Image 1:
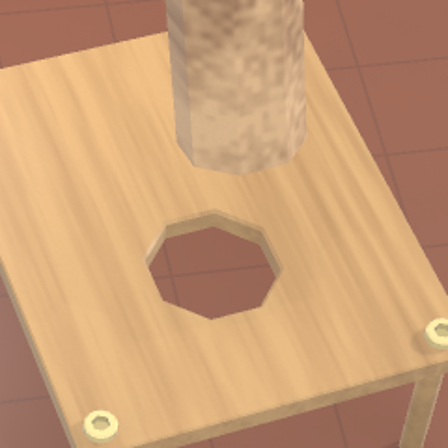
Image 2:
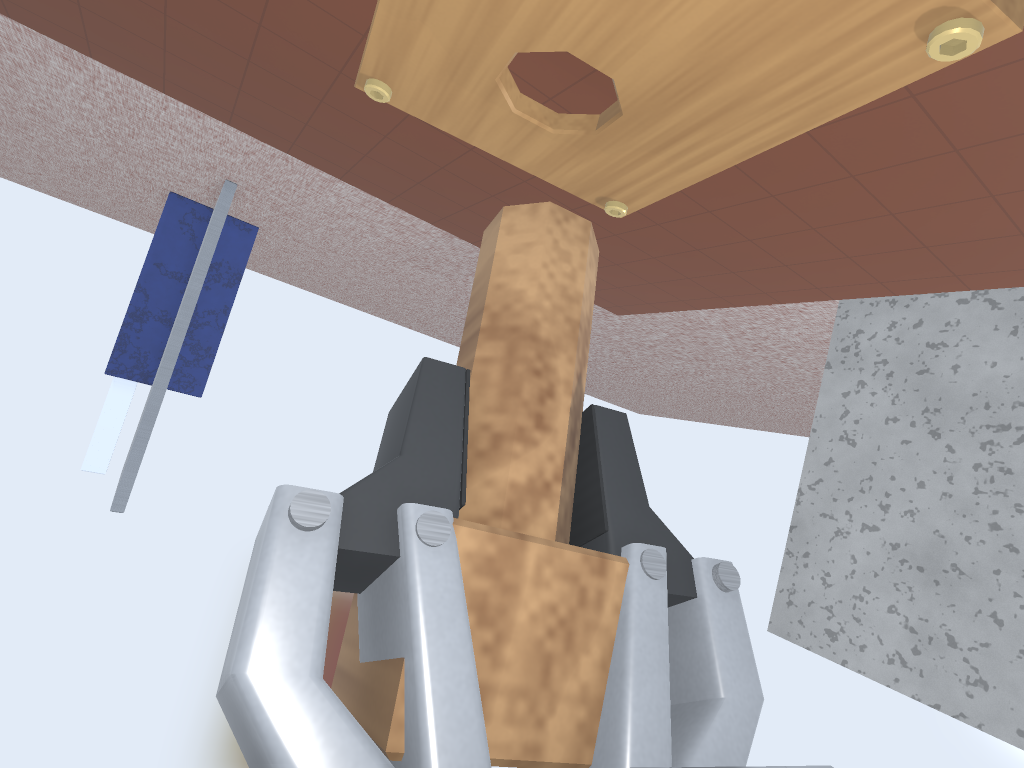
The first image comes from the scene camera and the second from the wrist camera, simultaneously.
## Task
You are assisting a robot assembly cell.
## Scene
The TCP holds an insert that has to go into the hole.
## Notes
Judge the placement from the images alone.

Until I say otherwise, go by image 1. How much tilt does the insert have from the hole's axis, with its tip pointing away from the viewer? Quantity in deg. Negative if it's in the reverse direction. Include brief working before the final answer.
Tip at (241, 140)
20 mm back along its center line: (236, 44)
If it were straight, that would be at (250, 64)
The difference has a component of 22.2 px away from the viewer
At about 4.07 px/mm, that's 22.2 / 4.07 = 5.5 mm
Its back end leans asin(5.5 / 20) = 16° that way, so its tip points toward the viewer
=> -16
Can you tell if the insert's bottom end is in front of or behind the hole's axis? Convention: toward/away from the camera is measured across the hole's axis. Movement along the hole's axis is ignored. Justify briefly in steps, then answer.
Image 1: tip at (241, 140), hole at (213, 263)
Image 2: tip at (541, 241), hole at (559, 97)
Let g be the gap along the axis, d the offset away from image 1's camera, and s the offset to the right in image 1
s ≈ 2.7 mm
In image 1 it looks 23.3 mm out along the axis: 0.63 g + 0.78 d = 23.3
In image 2 it looks 26.3 mm out along the axis: 0.84 g - 0.39 d + 0.39 s = 26.3
Solving: g = 31.9 mm, d = 4.1 mm
=> Behind
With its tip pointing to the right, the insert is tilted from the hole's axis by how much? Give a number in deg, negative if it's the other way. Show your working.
Tip at (241, 140)
20 mm back along its center line: (236, 44)
If it were straight, that would be at (250, 64)
The difference has a component of 16.8 px to the left
At about 5.59 px/mm, that's 16.8 / 5.59 = 3.0 mm
Its back end leans asin(3.0 / 20) = 9° that way, so its tip points to the right
=> 9
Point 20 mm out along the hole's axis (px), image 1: (220, 197)
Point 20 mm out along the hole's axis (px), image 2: (534, 183)
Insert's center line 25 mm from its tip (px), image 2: (525, 348)
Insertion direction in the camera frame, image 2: [0.27, -0.96, 0.11]
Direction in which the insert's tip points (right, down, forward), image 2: [0.15, -0.91, 0.39]
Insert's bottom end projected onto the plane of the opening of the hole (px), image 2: (581, 101)
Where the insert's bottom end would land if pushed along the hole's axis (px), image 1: (228, 249)
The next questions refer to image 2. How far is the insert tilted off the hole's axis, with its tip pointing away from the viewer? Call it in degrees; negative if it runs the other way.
17
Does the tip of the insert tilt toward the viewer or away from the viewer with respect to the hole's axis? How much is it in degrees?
17 degrees away
